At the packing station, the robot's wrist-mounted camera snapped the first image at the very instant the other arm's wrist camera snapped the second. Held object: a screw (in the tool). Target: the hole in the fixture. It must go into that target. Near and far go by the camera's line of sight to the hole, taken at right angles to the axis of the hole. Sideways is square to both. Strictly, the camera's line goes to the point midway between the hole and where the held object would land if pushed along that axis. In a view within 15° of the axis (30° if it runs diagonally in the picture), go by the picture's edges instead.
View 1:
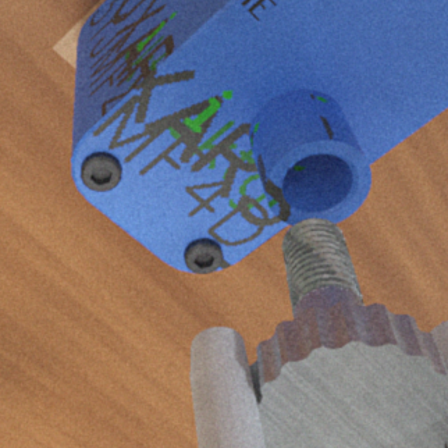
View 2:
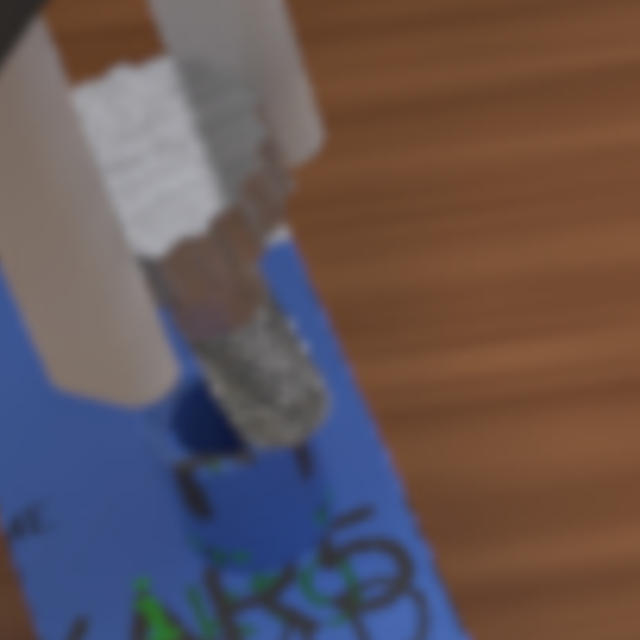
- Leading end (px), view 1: (313, 243)
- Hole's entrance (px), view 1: (318, 186)
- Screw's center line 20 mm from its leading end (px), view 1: (336, 343)
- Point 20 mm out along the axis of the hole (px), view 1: (358, 289)
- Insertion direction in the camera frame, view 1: [0.01, -0.59, 0.81]
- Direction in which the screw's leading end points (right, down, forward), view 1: [0.10, -0.52, 0.85]
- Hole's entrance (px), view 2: (220, 410)
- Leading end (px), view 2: (284, 411)
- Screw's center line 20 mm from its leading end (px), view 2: (194, 257)
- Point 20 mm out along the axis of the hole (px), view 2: (157, 245)
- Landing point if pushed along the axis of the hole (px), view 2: (292, 433)
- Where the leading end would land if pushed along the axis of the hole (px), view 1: (308, 230)

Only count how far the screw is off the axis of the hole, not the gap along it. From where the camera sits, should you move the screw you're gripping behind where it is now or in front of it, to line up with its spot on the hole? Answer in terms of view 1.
In front

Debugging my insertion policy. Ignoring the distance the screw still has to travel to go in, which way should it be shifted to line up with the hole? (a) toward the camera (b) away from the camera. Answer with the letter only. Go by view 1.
a

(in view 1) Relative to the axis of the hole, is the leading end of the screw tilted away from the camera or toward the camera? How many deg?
6.3° away

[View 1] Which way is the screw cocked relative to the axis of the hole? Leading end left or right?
Right
